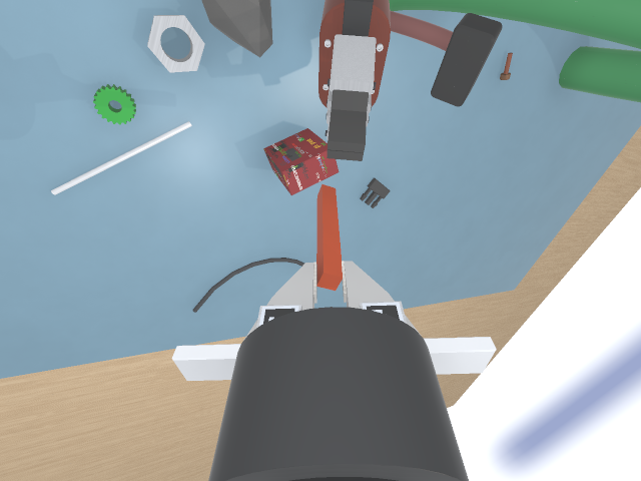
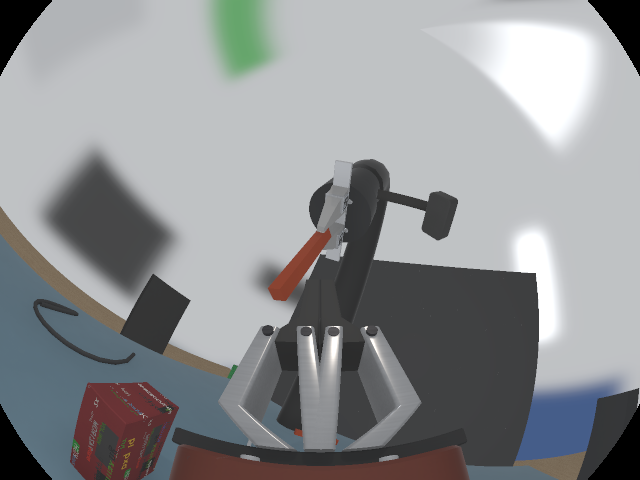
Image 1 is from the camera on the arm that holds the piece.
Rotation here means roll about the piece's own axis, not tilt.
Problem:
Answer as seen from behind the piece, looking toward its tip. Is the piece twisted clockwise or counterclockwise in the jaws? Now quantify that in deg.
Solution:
Clockwise, 22 deg

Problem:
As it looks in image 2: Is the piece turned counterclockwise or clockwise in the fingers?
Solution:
Counterclockwise

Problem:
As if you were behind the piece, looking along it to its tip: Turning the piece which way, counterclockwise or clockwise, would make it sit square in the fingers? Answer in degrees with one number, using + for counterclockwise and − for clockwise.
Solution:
22
